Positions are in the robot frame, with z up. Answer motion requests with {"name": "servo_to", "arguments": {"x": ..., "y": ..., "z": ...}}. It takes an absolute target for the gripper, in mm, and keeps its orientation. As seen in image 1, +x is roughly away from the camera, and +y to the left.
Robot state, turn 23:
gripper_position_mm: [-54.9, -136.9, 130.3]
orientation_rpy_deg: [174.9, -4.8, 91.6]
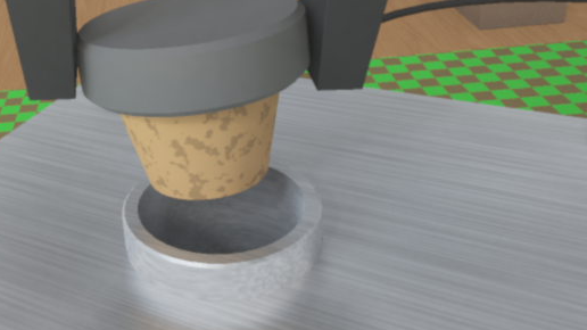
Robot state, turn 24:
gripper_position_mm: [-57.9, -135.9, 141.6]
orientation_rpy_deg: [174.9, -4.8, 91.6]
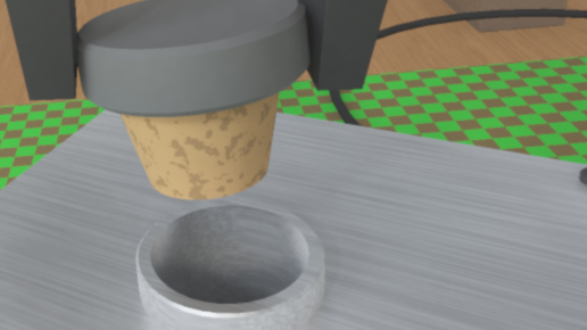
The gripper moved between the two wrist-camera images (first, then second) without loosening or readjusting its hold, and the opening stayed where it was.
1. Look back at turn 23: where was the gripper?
[-54.9, -136.9, 130.3]
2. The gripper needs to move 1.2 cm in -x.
{"name": "servo_to", "arguments": {"x": -69.9, "y": -135.9, "z": 141.6}}
